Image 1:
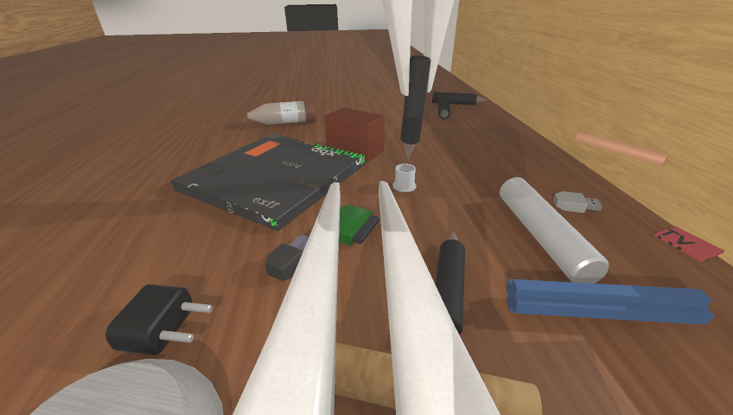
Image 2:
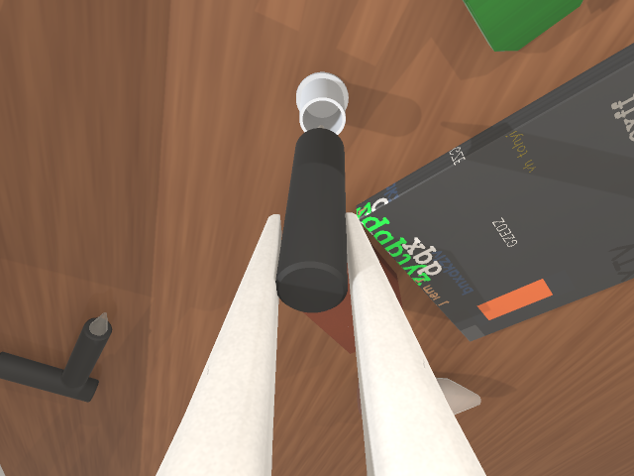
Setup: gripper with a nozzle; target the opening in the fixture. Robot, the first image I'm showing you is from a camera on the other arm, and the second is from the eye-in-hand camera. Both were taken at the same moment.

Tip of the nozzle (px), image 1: [407, 158]
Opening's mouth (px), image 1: [405, 168]
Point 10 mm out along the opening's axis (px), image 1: [406, 158]
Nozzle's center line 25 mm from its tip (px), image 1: [411, 131]
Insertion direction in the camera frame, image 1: [0.01, 0.84, 0.55]
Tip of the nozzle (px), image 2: [321, 127]
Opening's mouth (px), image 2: [322, 119]
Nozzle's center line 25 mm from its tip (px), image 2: [319, 161]
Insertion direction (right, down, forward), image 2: [-0.01, -0.68, 0.73]
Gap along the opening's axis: 10.8 mm
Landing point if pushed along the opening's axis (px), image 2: [321, 114]
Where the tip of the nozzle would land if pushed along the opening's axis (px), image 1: [407, 169]
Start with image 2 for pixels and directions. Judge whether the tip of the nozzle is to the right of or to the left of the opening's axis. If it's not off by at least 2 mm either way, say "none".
none
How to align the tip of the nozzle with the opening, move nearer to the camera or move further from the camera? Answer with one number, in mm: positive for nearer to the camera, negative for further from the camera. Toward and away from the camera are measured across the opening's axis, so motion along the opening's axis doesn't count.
-2.3
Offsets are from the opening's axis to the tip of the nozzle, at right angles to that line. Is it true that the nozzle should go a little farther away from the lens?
Yes
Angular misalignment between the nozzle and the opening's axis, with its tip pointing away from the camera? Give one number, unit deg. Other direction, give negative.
3
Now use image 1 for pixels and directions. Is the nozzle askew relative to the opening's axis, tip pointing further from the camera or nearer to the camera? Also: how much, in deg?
1° further
